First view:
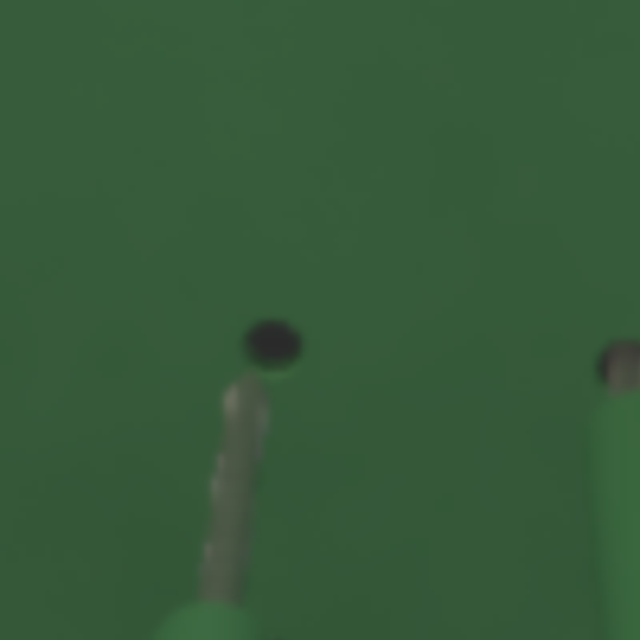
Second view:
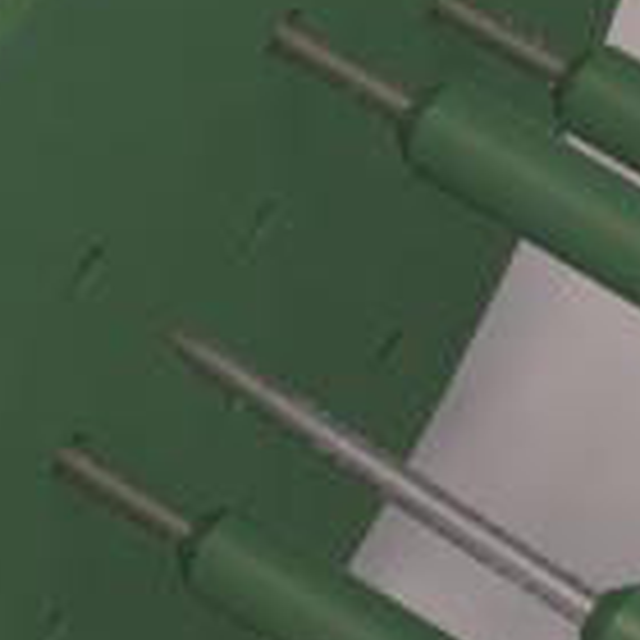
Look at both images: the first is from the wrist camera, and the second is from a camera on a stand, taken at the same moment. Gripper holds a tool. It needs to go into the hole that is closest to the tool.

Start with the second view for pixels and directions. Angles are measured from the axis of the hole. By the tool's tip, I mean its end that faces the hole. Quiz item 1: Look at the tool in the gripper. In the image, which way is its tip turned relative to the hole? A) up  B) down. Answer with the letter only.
A
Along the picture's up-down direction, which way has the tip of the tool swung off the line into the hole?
Upward
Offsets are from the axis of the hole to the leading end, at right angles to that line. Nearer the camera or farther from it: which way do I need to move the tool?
Farther from it.
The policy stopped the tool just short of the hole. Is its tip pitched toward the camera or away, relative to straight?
Its tip is pitched toward the camera.
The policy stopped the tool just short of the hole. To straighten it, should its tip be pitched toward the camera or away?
Its tip should be pitched away from the camera.
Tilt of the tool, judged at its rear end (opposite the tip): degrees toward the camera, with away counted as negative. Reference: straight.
-3°
